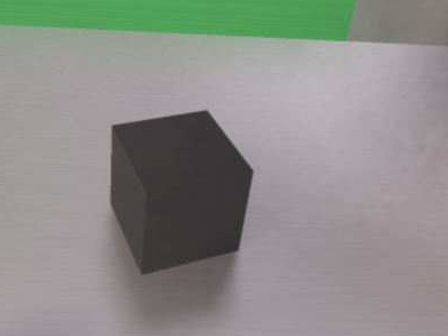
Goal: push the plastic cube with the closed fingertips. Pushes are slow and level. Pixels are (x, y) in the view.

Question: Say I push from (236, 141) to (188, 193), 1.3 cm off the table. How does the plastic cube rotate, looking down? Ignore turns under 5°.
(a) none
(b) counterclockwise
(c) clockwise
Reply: b
